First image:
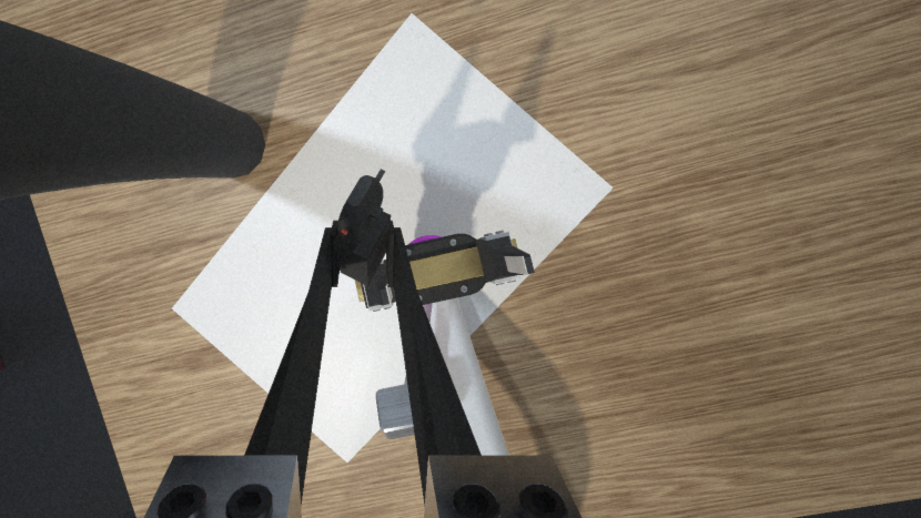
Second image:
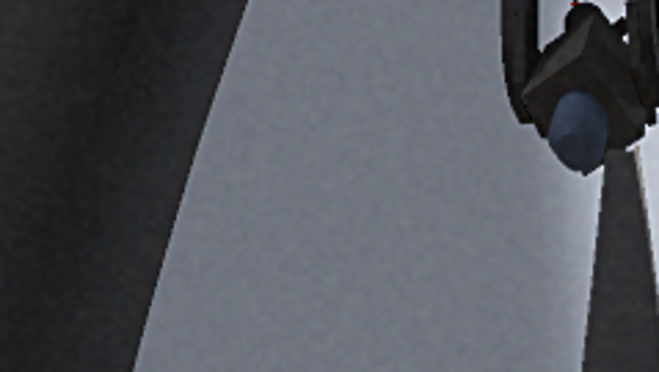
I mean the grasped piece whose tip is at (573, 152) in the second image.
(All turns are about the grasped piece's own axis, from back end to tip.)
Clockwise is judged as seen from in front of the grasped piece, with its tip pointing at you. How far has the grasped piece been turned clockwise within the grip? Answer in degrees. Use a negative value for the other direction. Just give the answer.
-28
